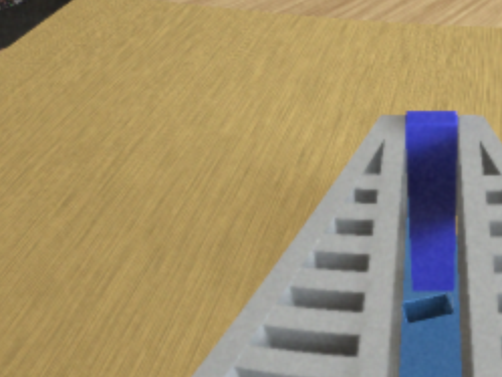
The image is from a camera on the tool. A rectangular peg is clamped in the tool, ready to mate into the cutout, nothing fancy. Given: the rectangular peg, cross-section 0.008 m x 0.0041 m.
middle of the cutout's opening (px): (427, 307)
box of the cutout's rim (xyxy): [401, 293, 452, 322]
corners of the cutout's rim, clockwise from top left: (401, 302), (444, 293), (452, 312), (408, 322)
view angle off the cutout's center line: 32°
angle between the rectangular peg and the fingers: 93°
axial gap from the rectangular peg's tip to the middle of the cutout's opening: 6.5 mm
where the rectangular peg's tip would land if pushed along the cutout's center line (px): (433, 301)
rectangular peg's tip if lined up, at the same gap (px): (427, 291)
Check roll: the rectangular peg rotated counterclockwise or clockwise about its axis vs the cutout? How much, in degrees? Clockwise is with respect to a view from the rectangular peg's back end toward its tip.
clockwise, 17°
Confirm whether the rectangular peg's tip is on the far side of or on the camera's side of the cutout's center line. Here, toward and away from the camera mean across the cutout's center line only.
far side
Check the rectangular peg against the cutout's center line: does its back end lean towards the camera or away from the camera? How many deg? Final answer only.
away, 3°
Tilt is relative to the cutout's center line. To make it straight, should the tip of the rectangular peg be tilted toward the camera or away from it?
The tip should be tilted 3° away from the camera.
